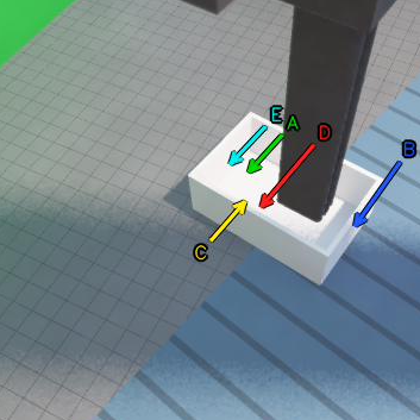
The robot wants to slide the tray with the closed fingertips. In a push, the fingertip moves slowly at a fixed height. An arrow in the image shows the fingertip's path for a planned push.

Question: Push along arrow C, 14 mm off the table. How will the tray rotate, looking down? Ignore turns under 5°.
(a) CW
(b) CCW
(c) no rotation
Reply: a
